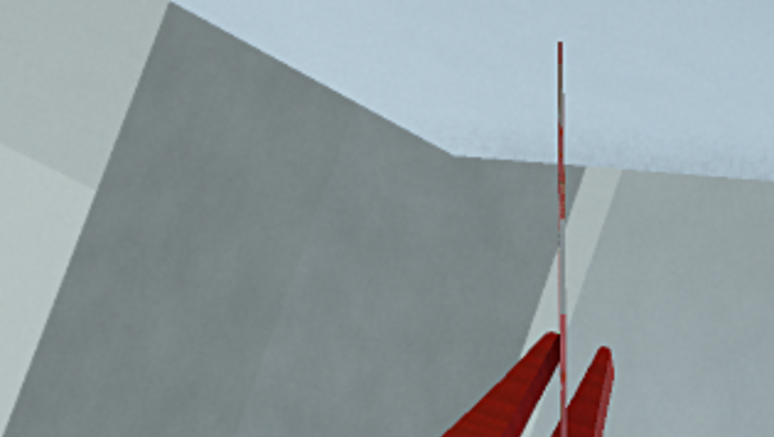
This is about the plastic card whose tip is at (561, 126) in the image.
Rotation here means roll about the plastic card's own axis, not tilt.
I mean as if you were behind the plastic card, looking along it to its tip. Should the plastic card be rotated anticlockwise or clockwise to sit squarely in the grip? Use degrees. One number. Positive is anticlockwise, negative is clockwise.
25
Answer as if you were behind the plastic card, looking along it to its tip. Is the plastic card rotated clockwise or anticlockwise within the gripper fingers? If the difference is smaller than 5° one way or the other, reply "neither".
clockwise
